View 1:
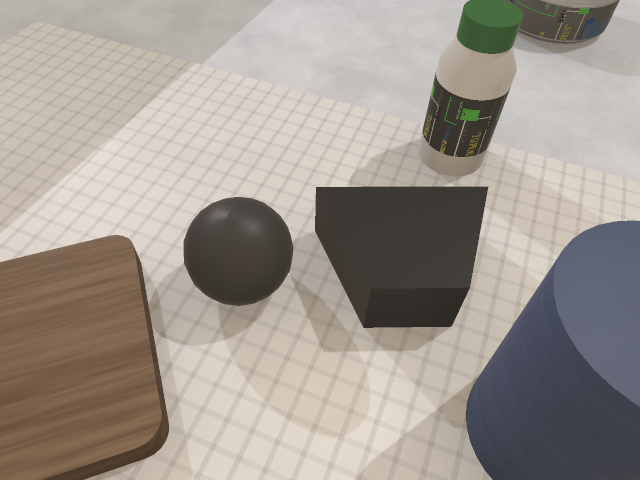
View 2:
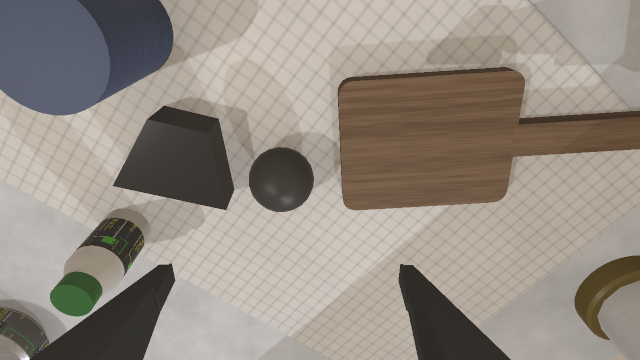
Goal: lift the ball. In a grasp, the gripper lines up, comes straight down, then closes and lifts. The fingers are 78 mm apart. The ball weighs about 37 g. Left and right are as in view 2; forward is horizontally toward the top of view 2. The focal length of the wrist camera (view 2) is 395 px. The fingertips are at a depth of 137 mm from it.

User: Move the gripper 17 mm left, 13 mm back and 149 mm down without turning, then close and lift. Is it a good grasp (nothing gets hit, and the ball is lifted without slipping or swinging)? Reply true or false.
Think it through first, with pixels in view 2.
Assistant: Open fingertips: [222, 146] and [333, 146]
Their height above the table: 35 mm
Way in: clear.
Between the pads: nothing. They close 5 mm to the side of it.
Answer: false

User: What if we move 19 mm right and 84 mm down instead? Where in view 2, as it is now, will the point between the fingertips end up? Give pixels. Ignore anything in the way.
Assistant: [333, 169]

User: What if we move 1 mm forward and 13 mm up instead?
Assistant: [283, 296]

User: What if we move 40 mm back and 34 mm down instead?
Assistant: [294, 292]
